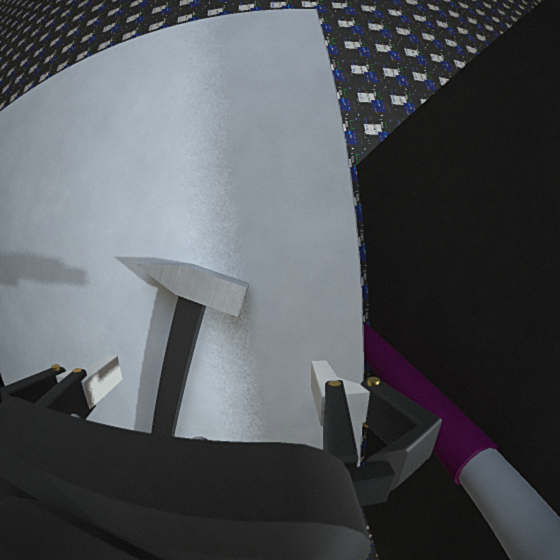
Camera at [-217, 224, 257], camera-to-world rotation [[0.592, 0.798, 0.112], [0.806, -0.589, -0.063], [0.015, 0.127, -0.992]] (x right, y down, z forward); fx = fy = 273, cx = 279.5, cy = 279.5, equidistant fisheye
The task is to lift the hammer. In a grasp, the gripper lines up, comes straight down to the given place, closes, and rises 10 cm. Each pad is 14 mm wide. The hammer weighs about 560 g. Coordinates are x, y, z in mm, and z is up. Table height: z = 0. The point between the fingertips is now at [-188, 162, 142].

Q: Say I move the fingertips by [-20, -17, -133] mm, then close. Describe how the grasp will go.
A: It's held firmly, and lifts cleanly.

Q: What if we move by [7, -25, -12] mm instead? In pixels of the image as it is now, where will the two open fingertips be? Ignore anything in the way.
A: [114, 386] and [276, 397]

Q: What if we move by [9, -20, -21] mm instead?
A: [127, 378] and [286, 386]
